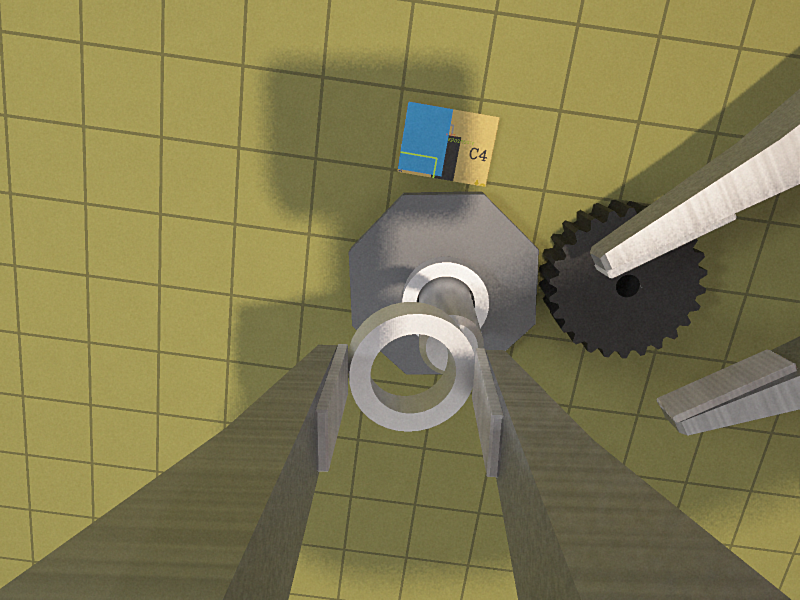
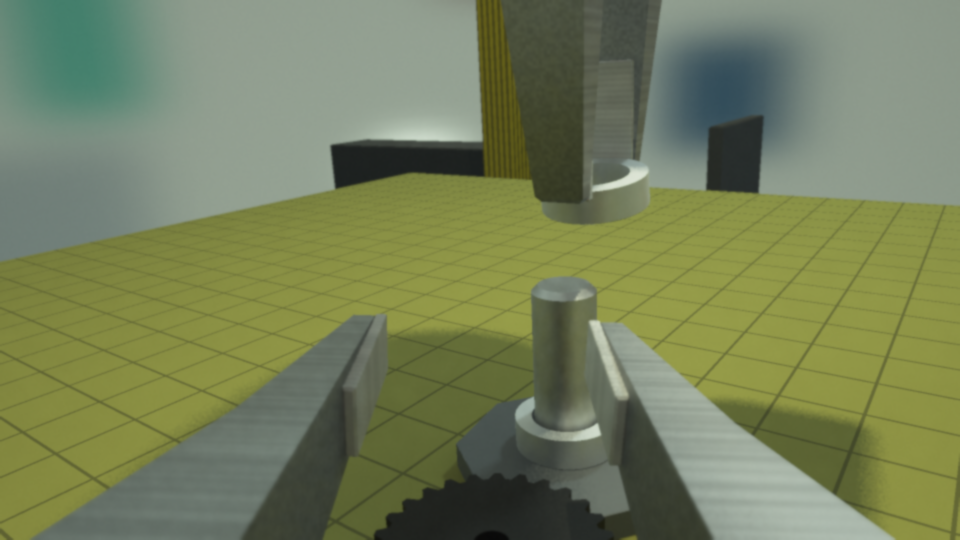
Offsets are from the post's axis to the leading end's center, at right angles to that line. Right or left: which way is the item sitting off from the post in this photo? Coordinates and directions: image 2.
right
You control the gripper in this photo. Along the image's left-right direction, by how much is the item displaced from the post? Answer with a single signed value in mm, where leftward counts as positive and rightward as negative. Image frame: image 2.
-9 mm
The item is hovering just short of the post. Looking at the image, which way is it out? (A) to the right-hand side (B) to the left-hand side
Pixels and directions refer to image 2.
A
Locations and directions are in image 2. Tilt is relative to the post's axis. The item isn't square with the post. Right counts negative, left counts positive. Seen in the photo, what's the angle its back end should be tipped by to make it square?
-4°
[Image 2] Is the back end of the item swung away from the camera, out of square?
No
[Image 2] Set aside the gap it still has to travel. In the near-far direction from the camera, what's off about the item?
It's too far from the camera.
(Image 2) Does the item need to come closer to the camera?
Yes.
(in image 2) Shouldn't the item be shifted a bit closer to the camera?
Yes
